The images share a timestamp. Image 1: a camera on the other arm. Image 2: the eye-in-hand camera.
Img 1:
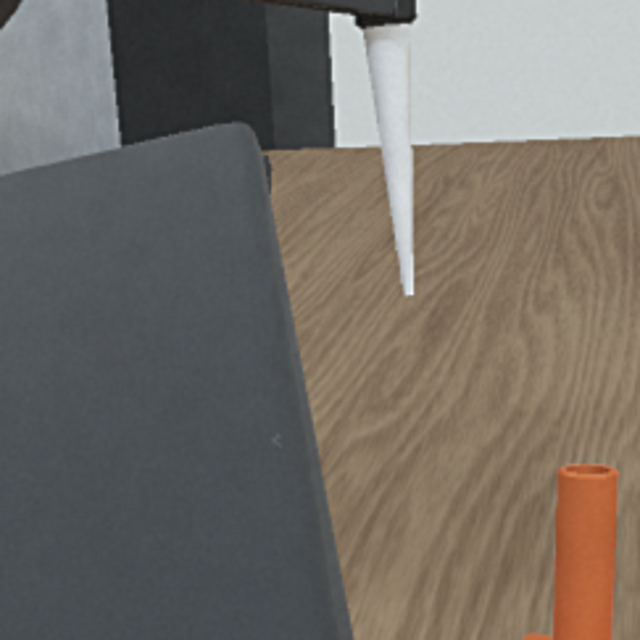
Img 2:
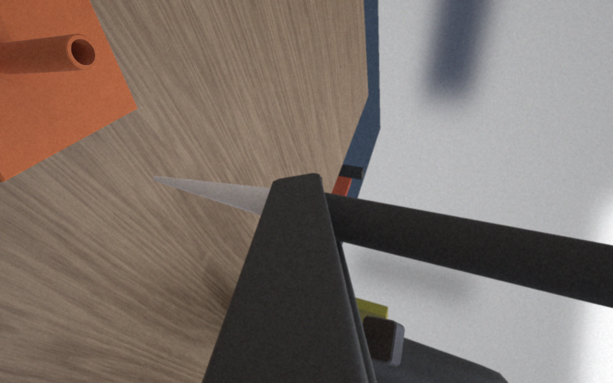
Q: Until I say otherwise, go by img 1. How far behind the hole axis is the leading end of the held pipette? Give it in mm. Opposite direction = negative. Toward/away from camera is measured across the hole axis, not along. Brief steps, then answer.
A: Img 1: leading end at (408, 295), hole at (587, 469)
Img 2: leading end at (155, 178), hole at (83, 52)
Let g be the gap along the axis, d the offset away from img 1's camera, and s the offset to the right in img 1
s ≈ -32.2 mm
In img 1 it looks 28.9 mm out along the axis: 0.98 g + 0.2 d + 0.01 s = 28.9
In img 2 it looks 36.3 mm across the axis (down is positive): -0.84 d - 0.55 s = 36.3
Solving: g = 34.3 mm, d = -22.1 mm
Final answer: -22.1
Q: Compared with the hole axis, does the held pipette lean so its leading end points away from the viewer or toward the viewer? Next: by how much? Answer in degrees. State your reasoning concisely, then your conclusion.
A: If it were straight, the held pipette would be seen about 84° from end-on
It's seen about 85° from end-on
Its back end leans 85 - 84 = 1° away from the viewer, so its leading end points toward the viewer
Final answer: toward, 1°
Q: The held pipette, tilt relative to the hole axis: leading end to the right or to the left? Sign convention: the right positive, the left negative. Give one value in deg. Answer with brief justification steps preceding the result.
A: Leading end at (408, 295)
30 mm back along its center line: (393, 111)
If it were straight, that would be at (409, 110)
The difference has a component of 15.7 px to the left
At about 6.07 px/mm, that's 15.7 / 6.07 = 2.6 mm
Its back end leans asin(2.6 / 30) = 5° that way, so its leading end points to the right
Final answer: 5
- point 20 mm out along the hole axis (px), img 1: (591, 362)
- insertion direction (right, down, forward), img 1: [0.01, 0.96, 0.28]
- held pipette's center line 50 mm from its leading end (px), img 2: (301, 209)
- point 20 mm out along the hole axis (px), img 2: (126, 48)
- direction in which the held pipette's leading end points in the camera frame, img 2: [-0.88, -0.16, 0.44]
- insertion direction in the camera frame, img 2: [-0.91, -0.10, 0.40]
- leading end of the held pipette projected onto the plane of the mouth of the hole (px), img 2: (79, 170)
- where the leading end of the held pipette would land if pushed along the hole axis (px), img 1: (408, 493)
